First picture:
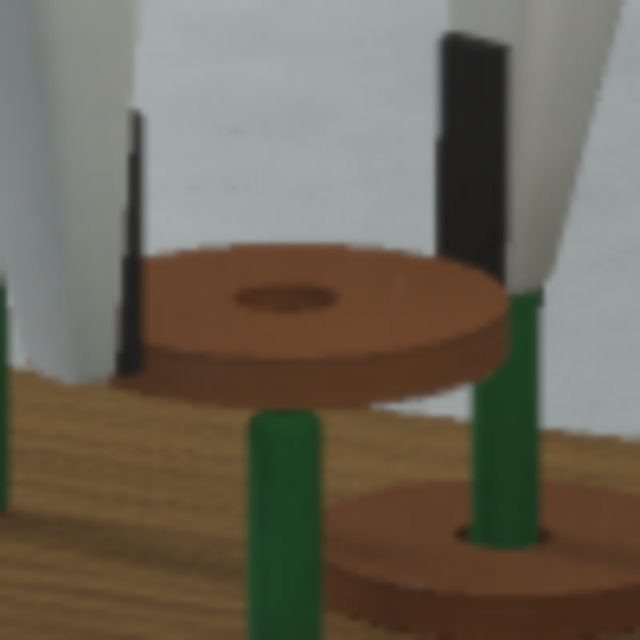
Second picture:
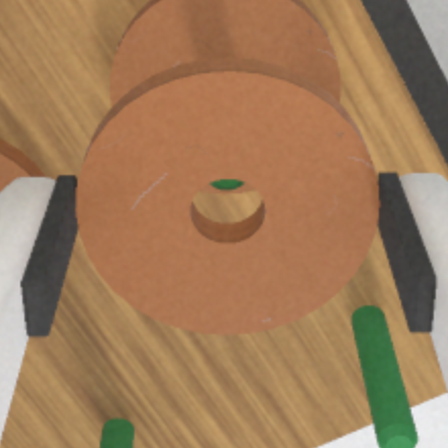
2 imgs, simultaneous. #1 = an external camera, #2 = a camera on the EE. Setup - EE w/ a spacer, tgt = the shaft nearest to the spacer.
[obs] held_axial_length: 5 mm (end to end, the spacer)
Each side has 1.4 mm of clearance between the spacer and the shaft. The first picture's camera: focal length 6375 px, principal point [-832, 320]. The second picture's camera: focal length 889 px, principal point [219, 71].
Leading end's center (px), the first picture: [287, 351]
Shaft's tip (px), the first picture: [285, 408]
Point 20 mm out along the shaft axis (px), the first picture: [286, 174]
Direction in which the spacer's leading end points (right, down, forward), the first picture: [0.05, 0.96, 0.26]
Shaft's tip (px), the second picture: [226, 174]
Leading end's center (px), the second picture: [227, 192]
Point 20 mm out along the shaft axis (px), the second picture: [228, 264]
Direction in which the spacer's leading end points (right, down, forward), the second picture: [-0.01, -0.38, 0.93]
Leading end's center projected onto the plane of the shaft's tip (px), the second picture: [226, 172]
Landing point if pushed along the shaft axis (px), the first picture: [287, 409]
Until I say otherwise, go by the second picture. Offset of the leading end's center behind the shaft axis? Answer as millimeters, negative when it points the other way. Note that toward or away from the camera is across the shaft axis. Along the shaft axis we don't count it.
-0.2
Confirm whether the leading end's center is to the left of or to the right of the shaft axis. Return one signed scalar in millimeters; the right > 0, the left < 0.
0.0
